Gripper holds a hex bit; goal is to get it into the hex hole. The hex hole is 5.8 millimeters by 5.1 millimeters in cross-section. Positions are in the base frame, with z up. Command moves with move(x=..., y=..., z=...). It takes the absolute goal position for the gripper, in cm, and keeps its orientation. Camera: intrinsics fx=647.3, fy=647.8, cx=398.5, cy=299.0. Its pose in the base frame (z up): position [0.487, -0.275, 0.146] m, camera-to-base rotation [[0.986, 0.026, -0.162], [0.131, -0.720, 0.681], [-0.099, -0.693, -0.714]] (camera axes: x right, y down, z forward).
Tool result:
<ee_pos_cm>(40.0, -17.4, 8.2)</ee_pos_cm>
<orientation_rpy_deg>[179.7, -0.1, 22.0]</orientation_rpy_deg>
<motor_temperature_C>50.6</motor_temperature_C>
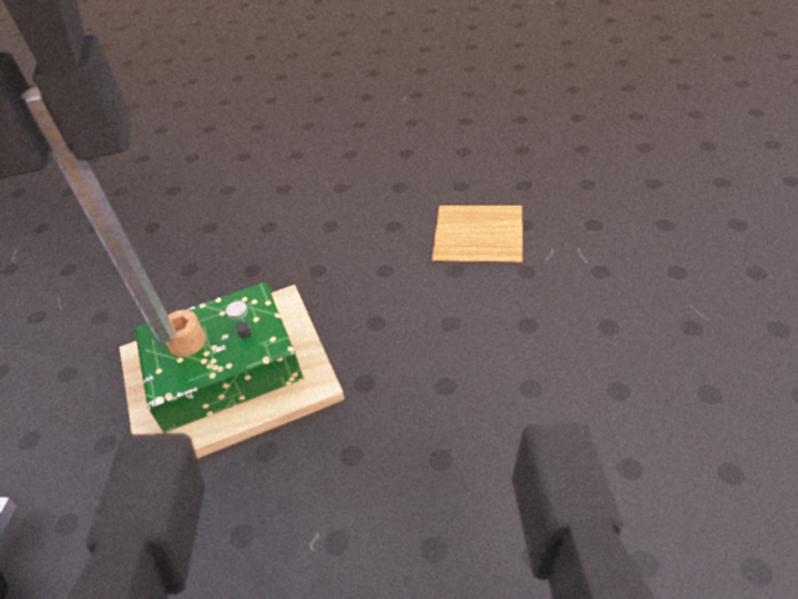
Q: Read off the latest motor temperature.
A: 50.6 C
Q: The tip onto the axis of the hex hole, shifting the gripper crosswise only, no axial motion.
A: move(x=40.1, y=-16.9, z=8.2)
